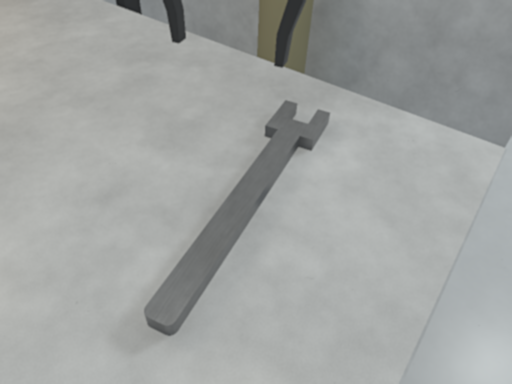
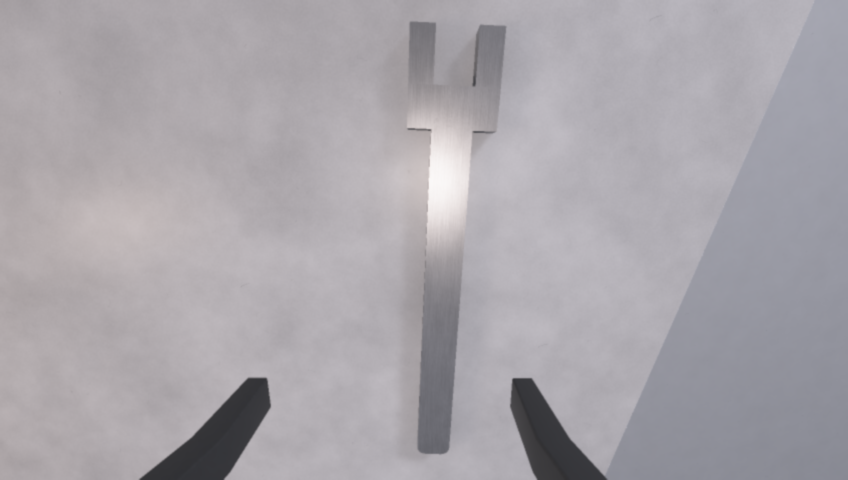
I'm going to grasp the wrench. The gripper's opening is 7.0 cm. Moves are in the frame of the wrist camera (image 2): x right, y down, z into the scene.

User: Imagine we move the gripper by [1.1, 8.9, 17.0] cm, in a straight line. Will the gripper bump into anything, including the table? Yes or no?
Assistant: Yes

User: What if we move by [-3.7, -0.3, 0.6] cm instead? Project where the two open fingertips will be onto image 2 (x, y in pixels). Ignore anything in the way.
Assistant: [157, 373] and [385, 373]

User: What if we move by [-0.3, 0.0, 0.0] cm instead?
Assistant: [259, 393] and [501, 393]
